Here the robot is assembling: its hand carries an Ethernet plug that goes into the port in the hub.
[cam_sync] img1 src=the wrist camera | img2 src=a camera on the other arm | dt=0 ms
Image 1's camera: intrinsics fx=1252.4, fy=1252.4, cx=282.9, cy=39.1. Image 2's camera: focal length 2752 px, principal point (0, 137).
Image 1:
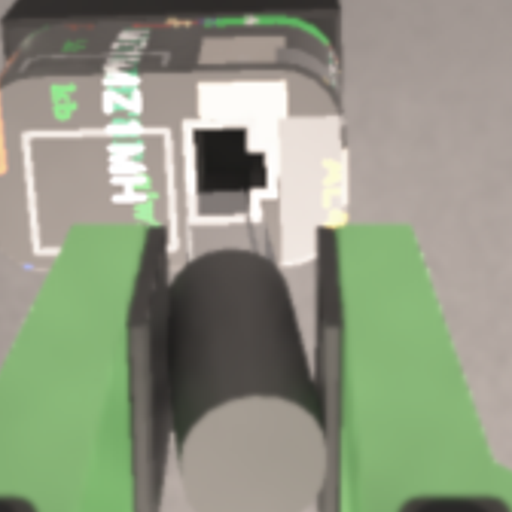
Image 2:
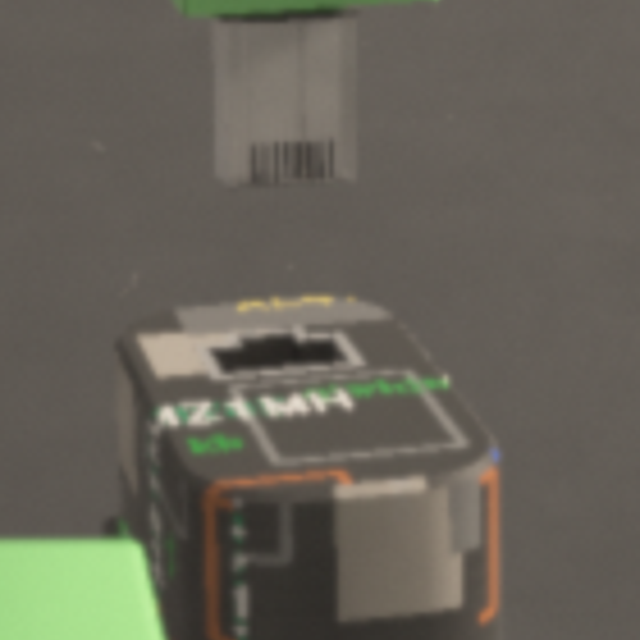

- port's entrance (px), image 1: (222, 171)
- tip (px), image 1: (215, 238)
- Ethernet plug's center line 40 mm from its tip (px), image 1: (253, 465)
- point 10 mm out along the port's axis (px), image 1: (218, 205)
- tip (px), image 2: (285, 180)
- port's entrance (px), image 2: (278, 356)
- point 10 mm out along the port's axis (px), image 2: (276, 252)
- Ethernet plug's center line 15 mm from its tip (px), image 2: (283, 14)
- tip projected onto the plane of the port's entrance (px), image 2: (289, 355)
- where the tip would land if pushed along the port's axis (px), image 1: (222, 179)
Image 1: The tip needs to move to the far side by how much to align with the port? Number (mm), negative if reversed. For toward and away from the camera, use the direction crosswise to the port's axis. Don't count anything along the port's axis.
-1.0
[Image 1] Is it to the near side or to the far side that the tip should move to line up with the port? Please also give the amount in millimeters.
near side, 1.0 mm
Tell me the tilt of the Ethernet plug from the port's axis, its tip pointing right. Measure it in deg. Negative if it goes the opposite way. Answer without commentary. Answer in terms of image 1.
-8
